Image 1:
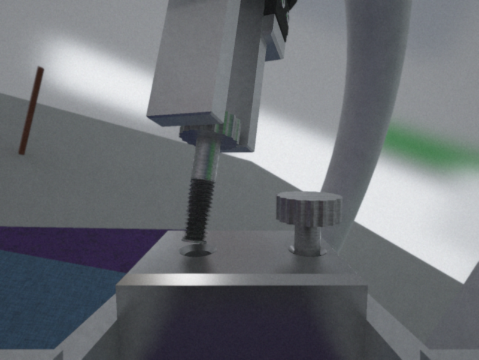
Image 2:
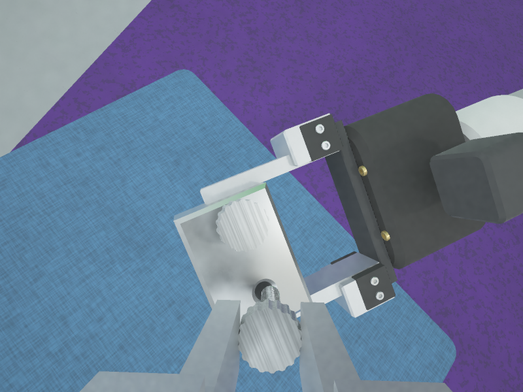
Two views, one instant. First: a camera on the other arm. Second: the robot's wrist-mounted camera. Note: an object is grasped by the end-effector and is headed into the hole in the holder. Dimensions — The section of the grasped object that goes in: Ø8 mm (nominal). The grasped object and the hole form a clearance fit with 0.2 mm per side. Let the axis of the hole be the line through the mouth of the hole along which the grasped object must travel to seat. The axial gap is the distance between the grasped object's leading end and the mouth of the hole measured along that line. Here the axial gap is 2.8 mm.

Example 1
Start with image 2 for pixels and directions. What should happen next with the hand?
Tilt the object's tail end 17.5 degrees to the right, pivoting on its tip. Shift the object 1.5 mm to the left. Then push it straight in.
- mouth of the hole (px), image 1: (197, 249)
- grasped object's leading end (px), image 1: (193, 242)
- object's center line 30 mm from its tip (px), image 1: (208, 146)
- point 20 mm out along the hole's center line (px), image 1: (196, 184)
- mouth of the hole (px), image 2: (265, 292)
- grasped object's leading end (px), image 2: (270, 294)
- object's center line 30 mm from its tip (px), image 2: (269, 326)
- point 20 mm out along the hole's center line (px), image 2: (280, 310)
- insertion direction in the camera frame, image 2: [-0.27, -0.01, 0.96]
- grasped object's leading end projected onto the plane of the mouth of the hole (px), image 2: (268, 292)
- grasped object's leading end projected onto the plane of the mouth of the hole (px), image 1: (194, 251)
